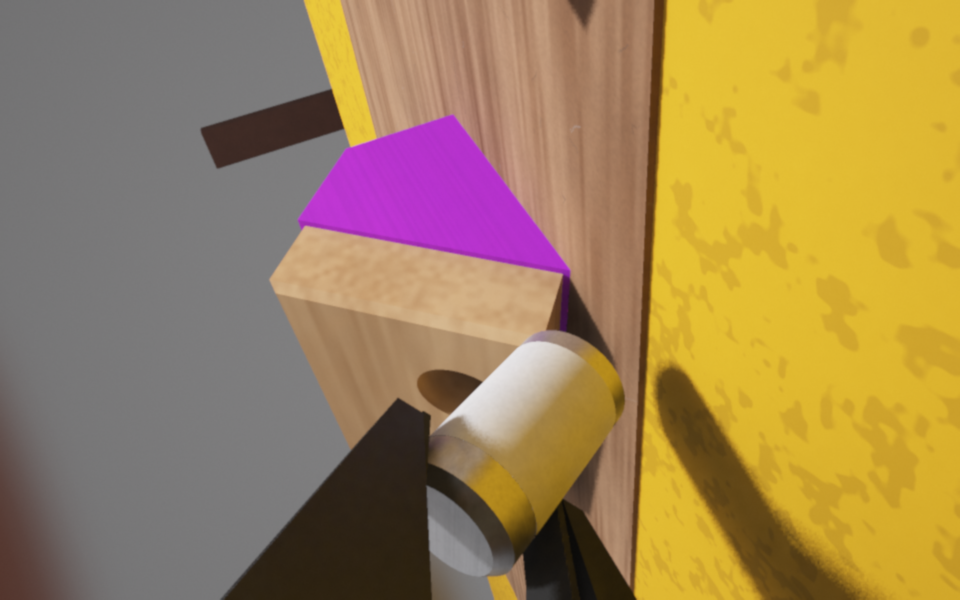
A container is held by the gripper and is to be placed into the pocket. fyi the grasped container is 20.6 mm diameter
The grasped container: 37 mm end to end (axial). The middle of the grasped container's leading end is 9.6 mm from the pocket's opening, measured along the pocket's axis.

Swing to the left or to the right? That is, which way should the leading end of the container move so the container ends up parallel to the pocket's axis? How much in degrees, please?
Left, 20°
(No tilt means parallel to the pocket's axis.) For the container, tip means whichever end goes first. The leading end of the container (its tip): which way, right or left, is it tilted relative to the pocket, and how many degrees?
Right, 20°
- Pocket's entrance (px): (460, 397)
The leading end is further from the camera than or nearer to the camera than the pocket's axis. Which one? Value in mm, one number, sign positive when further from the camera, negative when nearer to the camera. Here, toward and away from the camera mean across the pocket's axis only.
-40.0
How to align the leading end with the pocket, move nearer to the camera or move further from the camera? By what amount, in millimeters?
Further, 40.0 mm
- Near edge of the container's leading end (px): (591, 344)
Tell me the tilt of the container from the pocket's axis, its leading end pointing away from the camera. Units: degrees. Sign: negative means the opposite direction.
+10
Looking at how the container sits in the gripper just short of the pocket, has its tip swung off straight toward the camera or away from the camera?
Its tip has swung 10° away from the camera.
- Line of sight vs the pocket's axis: 63°
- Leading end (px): (575, 374)
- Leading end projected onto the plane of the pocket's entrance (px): (586, 331)
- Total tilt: 22°
